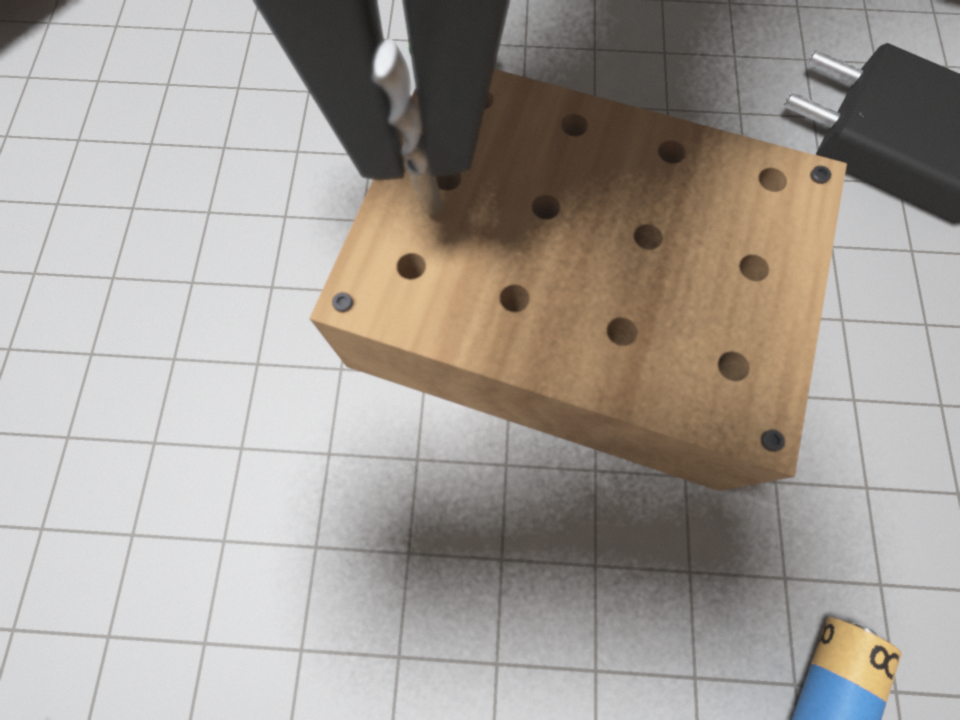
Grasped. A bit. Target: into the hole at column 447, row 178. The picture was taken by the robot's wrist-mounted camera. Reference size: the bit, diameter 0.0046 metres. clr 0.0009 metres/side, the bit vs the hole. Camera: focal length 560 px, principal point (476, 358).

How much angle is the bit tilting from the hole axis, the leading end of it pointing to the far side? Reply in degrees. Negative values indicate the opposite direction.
16

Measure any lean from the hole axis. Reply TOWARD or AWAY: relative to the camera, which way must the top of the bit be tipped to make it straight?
AWAY

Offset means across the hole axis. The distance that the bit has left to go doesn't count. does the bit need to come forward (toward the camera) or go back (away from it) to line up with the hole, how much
back, 9 mm

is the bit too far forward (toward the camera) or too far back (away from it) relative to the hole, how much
too far forward, 9 mm

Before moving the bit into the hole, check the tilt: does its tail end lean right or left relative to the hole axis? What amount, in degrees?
3° left

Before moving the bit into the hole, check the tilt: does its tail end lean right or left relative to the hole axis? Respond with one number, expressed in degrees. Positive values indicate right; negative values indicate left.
-3
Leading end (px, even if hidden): (432, 206)
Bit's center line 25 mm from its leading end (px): (418, 163)
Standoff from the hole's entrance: 2 mm
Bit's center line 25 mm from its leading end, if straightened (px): (421, 128)
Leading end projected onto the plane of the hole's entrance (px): (433, 212)
